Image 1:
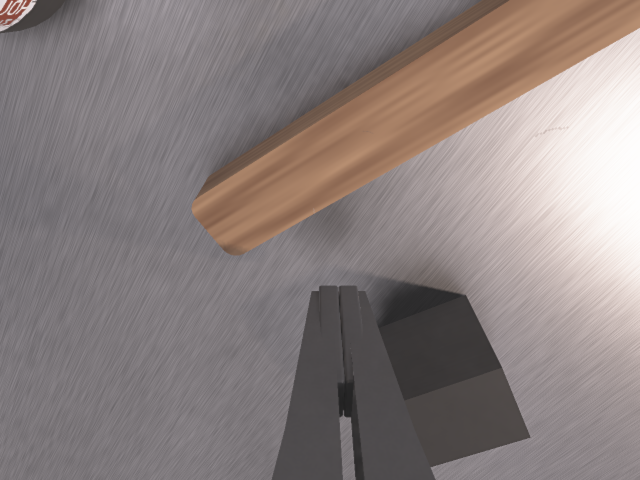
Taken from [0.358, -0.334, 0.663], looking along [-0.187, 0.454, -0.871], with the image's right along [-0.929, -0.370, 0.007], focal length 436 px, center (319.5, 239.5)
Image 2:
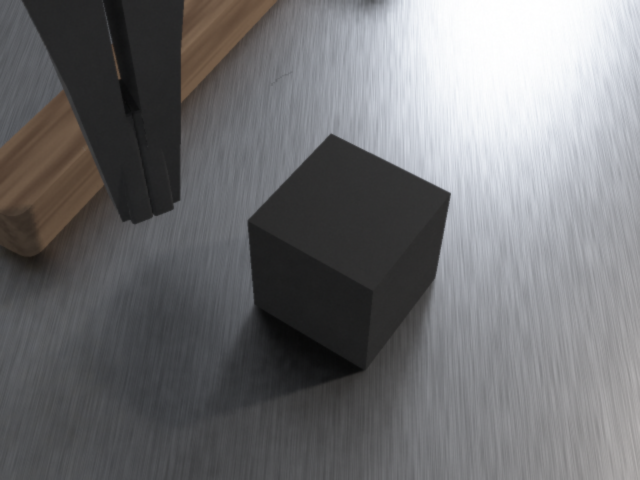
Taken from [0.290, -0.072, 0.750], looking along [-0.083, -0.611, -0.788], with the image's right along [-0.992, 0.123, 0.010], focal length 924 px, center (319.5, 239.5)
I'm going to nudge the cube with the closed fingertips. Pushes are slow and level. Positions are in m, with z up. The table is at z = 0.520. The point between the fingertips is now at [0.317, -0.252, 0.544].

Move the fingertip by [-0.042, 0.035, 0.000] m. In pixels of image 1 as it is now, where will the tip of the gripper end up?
[401, 397]

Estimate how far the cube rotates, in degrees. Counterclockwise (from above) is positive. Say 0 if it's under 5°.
38

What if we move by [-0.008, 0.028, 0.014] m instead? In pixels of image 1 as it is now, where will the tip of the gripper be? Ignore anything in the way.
[328, 392]

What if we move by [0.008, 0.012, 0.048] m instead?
[297, 443]

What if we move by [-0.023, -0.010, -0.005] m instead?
[407, 291]

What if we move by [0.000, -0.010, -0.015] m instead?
[346, 256]
